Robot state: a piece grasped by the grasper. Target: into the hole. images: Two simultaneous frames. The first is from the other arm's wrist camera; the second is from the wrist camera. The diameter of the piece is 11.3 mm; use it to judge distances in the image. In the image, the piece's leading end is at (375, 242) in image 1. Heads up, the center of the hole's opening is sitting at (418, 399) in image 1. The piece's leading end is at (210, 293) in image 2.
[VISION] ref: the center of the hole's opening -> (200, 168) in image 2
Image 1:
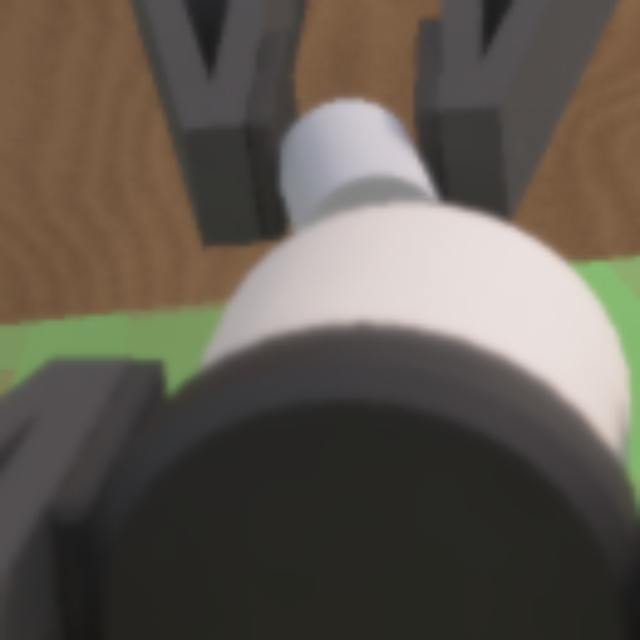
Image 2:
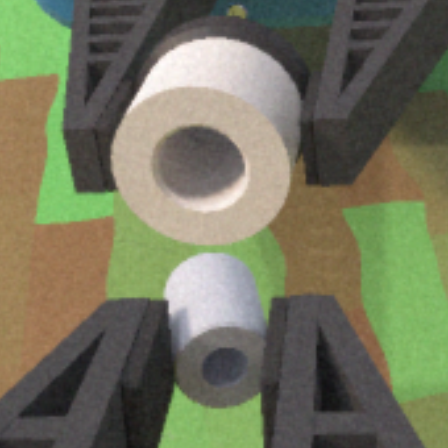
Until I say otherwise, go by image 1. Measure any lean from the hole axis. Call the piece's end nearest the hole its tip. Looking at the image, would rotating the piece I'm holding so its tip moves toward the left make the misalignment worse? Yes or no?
No

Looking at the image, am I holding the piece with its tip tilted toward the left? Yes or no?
No

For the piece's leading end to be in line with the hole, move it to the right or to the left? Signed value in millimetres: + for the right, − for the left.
5.9

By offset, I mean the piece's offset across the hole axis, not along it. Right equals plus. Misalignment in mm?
-5.9 mm

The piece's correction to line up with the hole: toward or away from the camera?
Toward
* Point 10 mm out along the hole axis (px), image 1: (435, 329)
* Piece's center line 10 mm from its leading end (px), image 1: (355, 189)
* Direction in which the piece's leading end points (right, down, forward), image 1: [0.24, 0.35, -0.90]
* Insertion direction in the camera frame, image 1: [-0.04, 0.32, -0.95]
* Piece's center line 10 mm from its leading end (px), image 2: (219, 338)
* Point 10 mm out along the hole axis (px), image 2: (186, 203)
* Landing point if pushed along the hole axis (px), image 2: (246, 178)
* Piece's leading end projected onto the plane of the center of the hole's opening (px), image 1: (313, 424)

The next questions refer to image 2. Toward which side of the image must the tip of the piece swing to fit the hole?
Right

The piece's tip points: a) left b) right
a
